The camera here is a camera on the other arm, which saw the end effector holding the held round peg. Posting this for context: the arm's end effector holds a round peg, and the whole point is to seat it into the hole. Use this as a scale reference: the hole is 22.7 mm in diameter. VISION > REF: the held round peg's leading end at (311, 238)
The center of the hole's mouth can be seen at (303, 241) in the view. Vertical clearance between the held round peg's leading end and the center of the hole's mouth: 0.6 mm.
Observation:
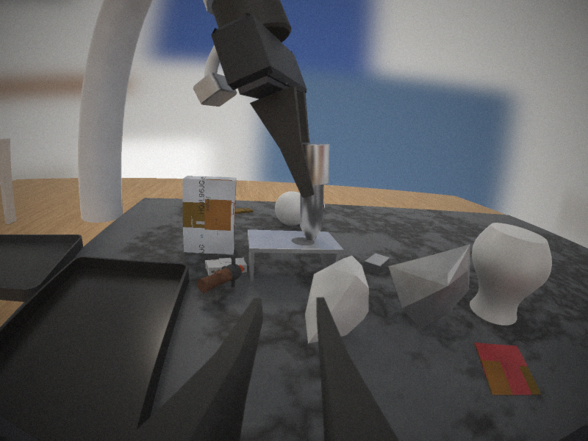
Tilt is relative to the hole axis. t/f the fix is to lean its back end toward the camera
false
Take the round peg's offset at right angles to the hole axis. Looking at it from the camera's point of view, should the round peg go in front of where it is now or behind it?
front
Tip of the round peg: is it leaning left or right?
Right.
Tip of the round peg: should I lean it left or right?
Left.
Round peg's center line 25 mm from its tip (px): (311, 214)
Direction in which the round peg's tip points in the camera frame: [0.00, 0.95, 0.32]
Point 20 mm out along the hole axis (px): (305, 221)
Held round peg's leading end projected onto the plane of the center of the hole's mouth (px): (310, 239)
